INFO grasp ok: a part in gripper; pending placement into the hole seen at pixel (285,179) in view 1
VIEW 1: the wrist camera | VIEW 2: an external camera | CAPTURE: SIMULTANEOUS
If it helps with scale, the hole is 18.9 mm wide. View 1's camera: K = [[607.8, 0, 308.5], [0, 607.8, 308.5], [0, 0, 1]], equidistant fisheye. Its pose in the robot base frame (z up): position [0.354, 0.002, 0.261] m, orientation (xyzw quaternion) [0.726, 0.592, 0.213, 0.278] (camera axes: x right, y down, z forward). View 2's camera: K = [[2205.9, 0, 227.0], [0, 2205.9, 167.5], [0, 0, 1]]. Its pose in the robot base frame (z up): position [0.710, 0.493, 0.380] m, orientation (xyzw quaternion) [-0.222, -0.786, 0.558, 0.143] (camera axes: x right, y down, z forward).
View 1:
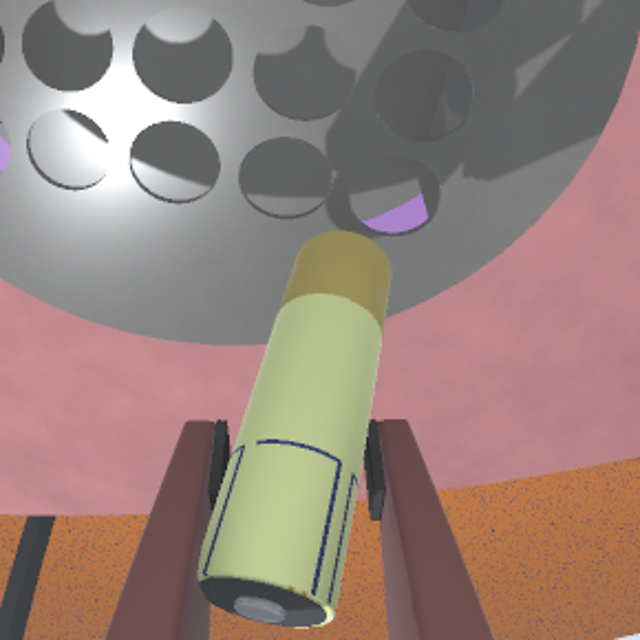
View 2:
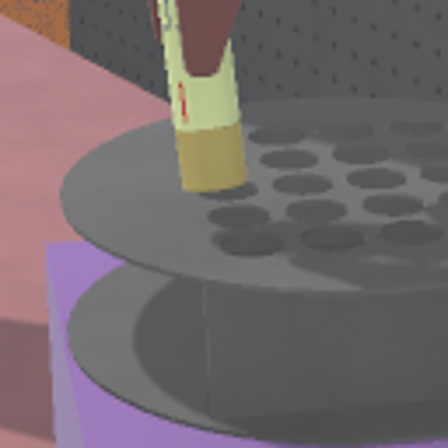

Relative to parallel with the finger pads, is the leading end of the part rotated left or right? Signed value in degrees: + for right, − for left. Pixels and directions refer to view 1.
12
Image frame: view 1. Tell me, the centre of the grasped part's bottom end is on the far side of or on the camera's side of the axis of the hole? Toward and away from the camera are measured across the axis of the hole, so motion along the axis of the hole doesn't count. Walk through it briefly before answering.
View 1: leading end at (343, 268), hole at (285, 179)
View 2: leading end at (215, 185), hole at (239, 216)
Let g be the gap along the axis, d the offset away from view 1's camera, and s the offset to the right in view 1
s ≈ 11.8 mm
In view 1 it looks 15.4 mm out along the axis: 0.49 g + 0.87 d - 0.09 s = 15.4
In view 2 it looks 8.8 mm out along the axis: 0.93 g - 0.11 d - 0.34 s = 8.8
Solving: g = 15.0 mm, d = 10.5 mm
Answer: far side
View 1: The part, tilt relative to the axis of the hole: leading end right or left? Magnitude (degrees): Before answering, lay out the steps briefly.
Leading end at (343, 268)
50 mm back along its center line: (286, 503)
If it were straight, that would be at (351, 500)
The difference has a component of 64.3 px left
At about 7.5 px/mm, that's 64.3 / 7.5 = 8.6 mm
Its tail end leans asin(8.6 / 50) = 10° that way, so its leading end points right
Answer: right, 10°
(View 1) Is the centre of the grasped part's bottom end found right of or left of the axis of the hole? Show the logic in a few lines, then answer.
Leading end at (343, 268), hole at (285, 179)
Gap along the axis ≈ 14.9 mm
Pushed straight in, it lands at (342, 225)
Its miss has a component of 57.7 px right
Scale that way ≈ 4.91 px/mm
Offset = 57.7 / 4.91 = 11.8 mm
Answer: right
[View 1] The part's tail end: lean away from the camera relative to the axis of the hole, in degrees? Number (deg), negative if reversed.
3
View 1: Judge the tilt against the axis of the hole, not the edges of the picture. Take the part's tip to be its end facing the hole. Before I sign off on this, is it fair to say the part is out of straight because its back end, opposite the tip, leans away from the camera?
Yes
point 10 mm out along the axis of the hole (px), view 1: (282, 205)
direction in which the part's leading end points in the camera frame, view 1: [0.19, -0.68, 0.71]
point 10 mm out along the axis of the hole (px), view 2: (238, 183)
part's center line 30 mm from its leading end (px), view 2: (201, 79)
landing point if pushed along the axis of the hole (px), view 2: (216, 235)
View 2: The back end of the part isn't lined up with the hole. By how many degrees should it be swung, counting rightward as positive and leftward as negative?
+6°
